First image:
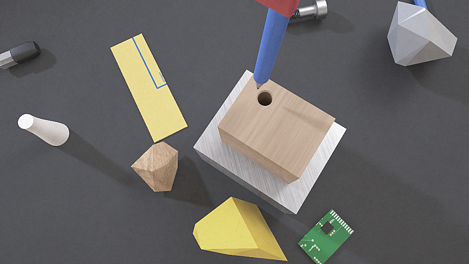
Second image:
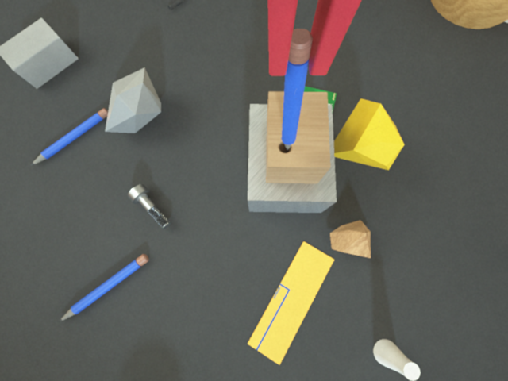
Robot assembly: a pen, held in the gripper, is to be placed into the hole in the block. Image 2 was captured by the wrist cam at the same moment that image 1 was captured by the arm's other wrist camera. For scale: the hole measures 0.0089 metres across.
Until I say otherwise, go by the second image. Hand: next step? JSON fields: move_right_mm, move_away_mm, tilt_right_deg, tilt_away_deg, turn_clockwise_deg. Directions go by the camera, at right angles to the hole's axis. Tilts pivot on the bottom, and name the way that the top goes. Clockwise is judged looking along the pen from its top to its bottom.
{"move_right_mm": -1.7, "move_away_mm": 5.2, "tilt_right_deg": 4, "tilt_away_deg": -1, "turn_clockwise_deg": 0}
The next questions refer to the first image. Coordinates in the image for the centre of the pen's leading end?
[257, 88]
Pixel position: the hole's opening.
[265, 98]
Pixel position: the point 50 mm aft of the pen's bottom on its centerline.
[270, 43]
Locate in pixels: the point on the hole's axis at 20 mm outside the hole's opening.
[267, 86]
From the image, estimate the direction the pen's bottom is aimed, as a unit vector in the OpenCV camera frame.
[-0.04, 0.26, 0.96]
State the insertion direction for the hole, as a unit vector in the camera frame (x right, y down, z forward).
[0.02, 0.23, 0.97]
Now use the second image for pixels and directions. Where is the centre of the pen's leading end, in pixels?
[287, 149]
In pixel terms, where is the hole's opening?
[285, 146]
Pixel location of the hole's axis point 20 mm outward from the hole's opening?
[288, 134]
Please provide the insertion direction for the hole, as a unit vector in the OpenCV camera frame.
[0.02, 0.23, 0.97]
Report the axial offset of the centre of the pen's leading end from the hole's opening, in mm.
9 mm
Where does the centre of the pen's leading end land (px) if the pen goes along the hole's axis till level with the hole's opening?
[286, 154]
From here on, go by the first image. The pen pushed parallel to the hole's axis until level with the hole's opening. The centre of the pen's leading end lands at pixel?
[257, 94]
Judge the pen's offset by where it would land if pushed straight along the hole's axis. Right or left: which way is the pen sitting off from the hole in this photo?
left
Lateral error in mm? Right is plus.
-5 mm
